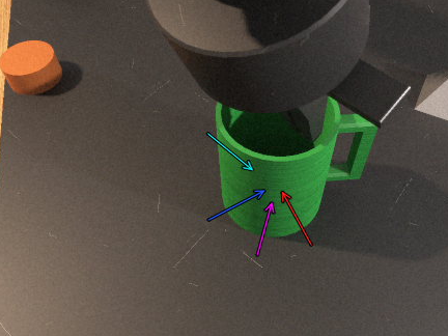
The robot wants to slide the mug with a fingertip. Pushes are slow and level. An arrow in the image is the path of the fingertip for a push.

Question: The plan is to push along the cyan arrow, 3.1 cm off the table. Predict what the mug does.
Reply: It slides, and turns counterclockwise by about 25° (seen from above).
